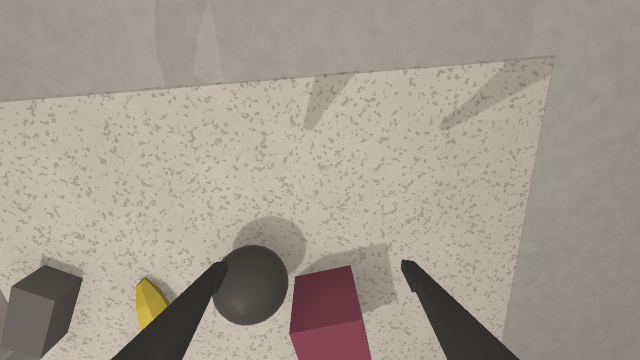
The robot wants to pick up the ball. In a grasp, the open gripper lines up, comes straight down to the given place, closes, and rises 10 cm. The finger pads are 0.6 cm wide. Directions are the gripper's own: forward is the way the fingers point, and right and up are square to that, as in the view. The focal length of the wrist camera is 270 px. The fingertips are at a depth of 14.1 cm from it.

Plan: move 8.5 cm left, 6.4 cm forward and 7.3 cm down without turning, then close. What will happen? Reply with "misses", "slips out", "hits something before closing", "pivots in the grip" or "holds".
hits something before closing

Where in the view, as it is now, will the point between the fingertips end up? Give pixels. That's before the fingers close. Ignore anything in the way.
[211, 292]

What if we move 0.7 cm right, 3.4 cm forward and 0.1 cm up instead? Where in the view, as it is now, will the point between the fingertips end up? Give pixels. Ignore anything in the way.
[325, 230]

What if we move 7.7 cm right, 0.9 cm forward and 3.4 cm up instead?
[463, 197]
